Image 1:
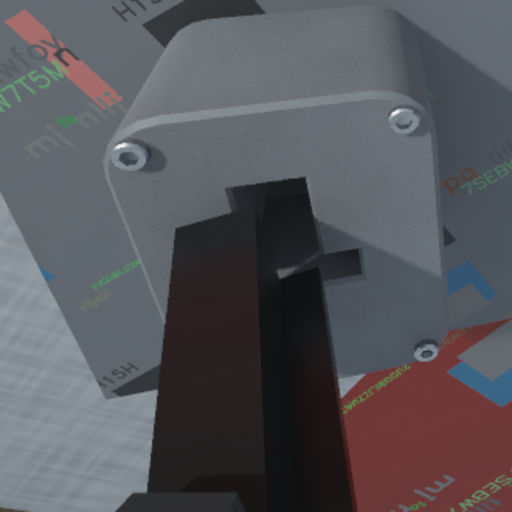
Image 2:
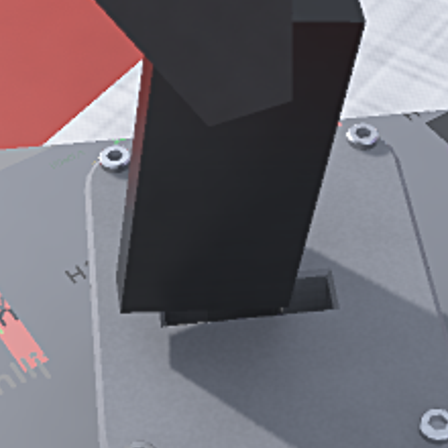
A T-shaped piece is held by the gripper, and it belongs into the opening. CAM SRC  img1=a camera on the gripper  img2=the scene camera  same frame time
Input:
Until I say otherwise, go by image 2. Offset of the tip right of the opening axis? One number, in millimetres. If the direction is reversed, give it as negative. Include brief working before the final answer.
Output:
Tip at (194, 244), opening at (240, 252)
Gap along the axis ≈ 3.9 mm
Pushed straight in, it lands at (195, 261)
Its miss has a component of 45.5 px left
Scale that way ≈ 6.33 px/mm
Offset = 45.5 / 6.33 = 7.2 mm
Answer: -7.2

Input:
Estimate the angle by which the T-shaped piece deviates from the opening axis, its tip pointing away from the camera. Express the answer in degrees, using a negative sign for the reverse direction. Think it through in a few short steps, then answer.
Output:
If it were straight, the T-shaped piece would be seen about 43° from end-on
It's seen about 41° from end-on
Its back end leans 43 - 41 = 2° towards the camera, so its tip points away from the camera
Answer: 2

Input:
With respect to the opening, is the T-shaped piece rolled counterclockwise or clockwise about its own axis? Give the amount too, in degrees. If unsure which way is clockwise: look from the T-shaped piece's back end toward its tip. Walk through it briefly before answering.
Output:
Across its tip, its midline runs from (112, 247) to (274, 242)
Matched to the opening, that would run from (111, 244) to (274, 245)
So it's rolled about 2° counterclockwise
Answer: 2° counterclockwise

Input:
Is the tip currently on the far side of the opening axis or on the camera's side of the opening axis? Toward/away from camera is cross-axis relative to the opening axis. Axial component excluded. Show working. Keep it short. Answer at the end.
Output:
Image 2: tip at (194, 244), opening at (240, 252)
Image 1: tip at (236, 268), opening at (281, 240)
Let g be the gap along the axis, d the offset away from image 2's camera, and s the offset to the right in image 2
s ≈ -7.2 mm
In image 2 it looks 1.4 mm out along the axis: 0.67 g + 0.74 d + 0.02 s = 1.4
In image 1 it looks 4.8 mm out along the axis: 0.7 g - 0.7 d - 0.14 s = 4.8
Solving: g = 3.9 mm, d = -1.5 mm
Answer: camera's side

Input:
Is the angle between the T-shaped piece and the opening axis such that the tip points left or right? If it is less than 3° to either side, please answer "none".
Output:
left

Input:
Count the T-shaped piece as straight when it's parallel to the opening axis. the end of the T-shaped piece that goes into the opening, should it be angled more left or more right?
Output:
right
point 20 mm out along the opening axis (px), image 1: (267, 337)
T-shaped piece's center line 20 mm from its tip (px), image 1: (236, 375)
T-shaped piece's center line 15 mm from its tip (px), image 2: (206, 179)
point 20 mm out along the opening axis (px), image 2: (238, 161)
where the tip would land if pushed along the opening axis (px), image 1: (239, 251)

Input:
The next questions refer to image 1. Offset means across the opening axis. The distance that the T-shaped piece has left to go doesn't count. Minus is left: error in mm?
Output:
-6.6 mm
